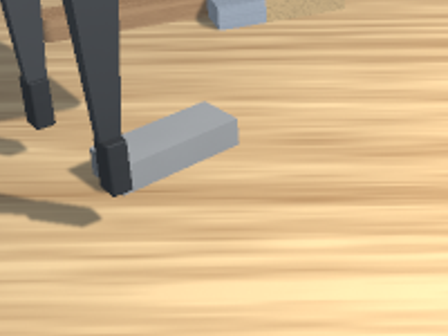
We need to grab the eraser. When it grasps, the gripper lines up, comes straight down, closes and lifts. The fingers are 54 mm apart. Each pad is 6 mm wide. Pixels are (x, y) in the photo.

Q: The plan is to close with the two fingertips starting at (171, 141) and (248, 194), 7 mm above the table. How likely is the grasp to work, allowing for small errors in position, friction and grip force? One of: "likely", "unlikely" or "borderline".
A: unlikely
